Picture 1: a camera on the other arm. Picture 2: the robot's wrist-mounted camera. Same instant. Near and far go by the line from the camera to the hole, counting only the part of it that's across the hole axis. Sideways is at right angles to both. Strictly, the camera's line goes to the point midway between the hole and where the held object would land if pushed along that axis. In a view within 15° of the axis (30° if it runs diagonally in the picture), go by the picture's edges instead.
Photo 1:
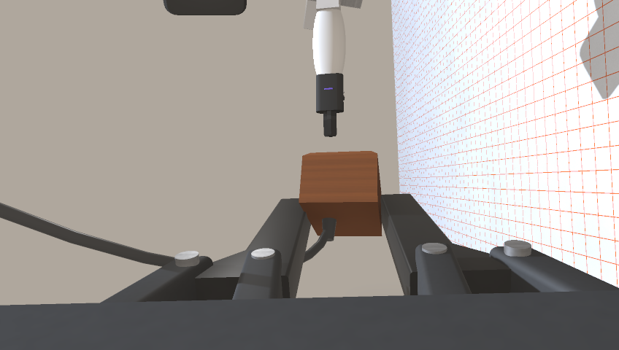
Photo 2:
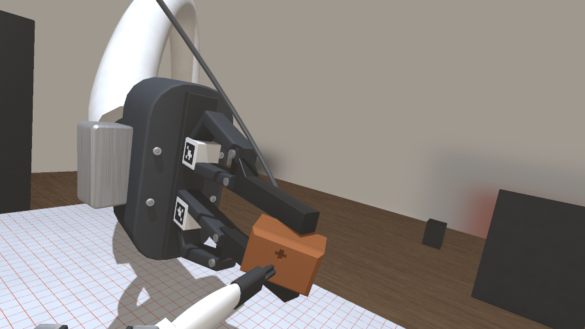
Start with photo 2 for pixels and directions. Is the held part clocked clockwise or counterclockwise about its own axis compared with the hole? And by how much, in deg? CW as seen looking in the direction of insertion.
0 degrees

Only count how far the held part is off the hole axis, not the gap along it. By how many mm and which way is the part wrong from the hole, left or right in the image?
0.7 mm left

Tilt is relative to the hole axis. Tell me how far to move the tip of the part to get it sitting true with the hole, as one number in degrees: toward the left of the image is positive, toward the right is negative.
21°
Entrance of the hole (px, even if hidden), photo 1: x=331, y=170
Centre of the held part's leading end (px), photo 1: x=330, y=136
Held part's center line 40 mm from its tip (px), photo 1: x=328, y=15
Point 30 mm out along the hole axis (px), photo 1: x=335, y=91
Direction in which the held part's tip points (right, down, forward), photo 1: [0.01, 1.00, -0.08]
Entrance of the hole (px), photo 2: x=280, y=254
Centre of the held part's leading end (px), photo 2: x=271, y=269
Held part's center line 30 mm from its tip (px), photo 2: x=207, y=313
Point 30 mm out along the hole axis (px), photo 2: x=258, y=306
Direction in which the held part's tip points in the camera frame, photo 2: [0.49, -0.08, 0.87]
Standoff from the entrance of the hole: 12.0 mm
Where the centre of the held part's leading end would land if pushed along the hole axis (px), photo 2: x=279, y=252
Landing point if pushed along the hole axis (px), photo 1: x=328, y=170
